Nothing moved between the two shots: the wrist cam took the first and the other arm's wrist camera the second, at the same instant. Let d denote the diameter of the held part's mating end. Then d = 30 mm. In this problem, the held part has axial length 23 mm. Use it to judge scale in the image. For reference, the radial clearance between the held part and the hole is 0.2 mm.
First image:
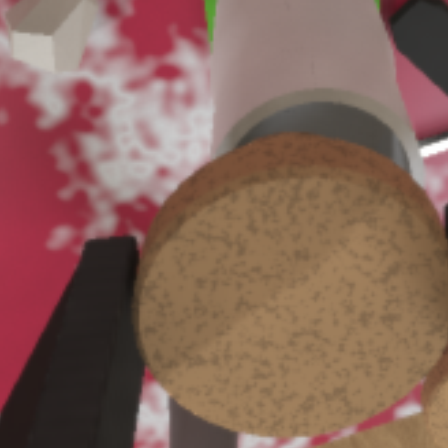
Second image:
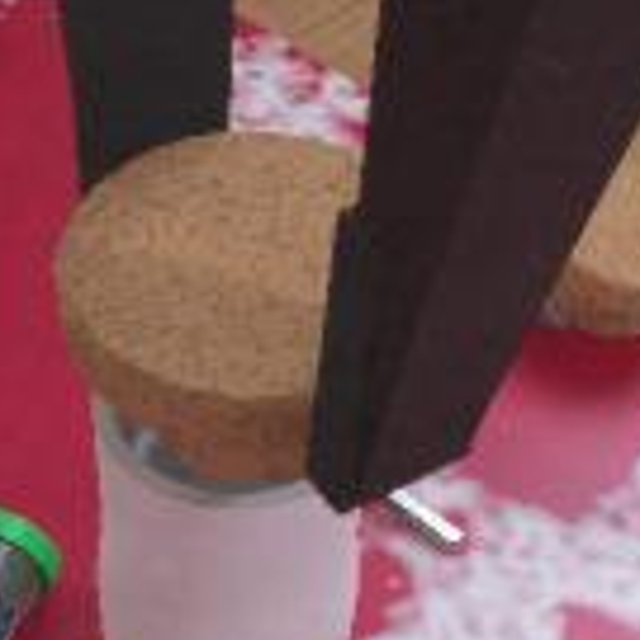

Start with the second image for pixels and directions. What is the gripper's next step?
Shift the held part 2 mm left and 4 mm away from the camera. Then push it straight in.

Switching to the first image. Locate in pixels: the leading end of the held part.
(291, 204)

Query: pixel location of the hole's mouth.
(317, 186)

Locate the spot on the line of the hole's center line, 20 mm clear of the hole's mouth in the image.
(329, 274)

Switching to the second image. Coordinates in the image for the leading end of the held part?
(252, 398)

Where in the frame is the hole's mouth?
(234, 397)

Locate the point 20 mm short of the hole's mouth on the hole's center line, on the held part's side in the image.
(238, 278)

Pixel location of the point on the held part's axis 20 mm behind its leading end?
(254, 276)

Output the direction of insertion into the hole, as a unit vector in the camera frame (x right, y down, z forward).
[-0.06, 0.57, 0.82]

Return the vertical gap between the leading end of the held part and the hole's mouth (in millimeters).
4 mm

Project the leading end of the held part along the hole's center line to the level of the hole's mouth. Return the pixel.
(251, 422)

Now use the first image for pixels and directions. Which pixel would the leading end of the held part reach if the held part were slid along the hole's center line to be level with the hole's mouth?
(289, 187)
